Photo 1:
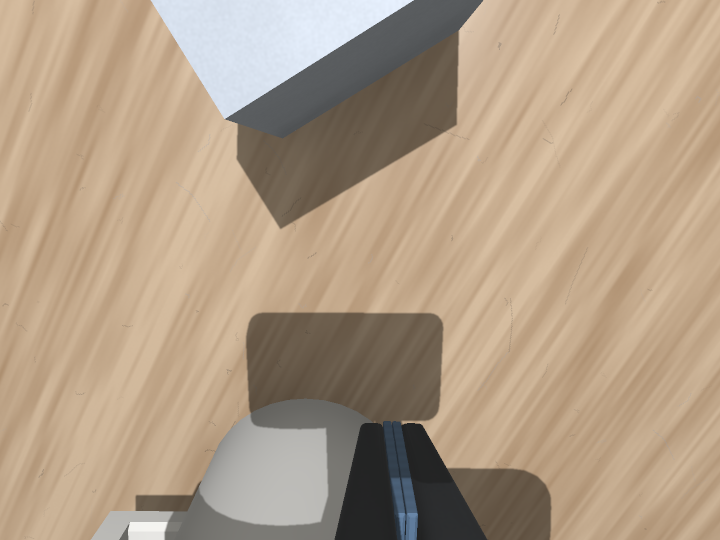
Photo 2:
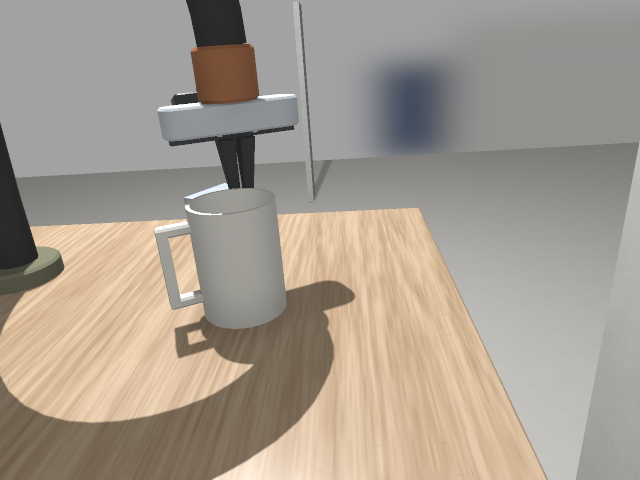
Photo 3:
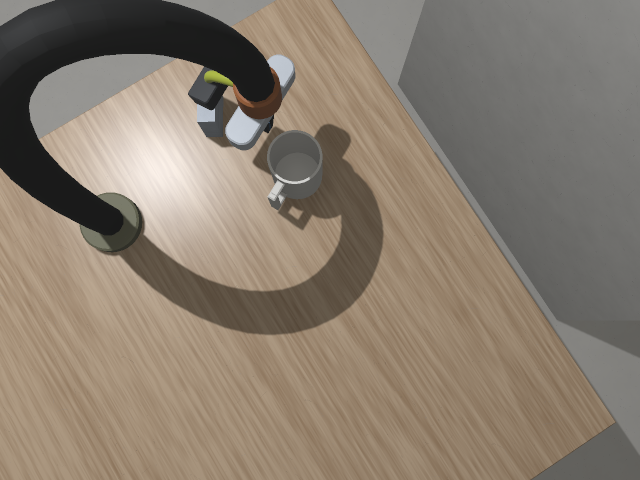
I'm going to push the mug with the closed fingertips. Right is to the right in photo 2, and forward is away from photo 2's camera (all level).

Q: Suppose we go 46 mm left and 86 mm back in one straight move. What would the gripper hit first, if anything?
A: The mug
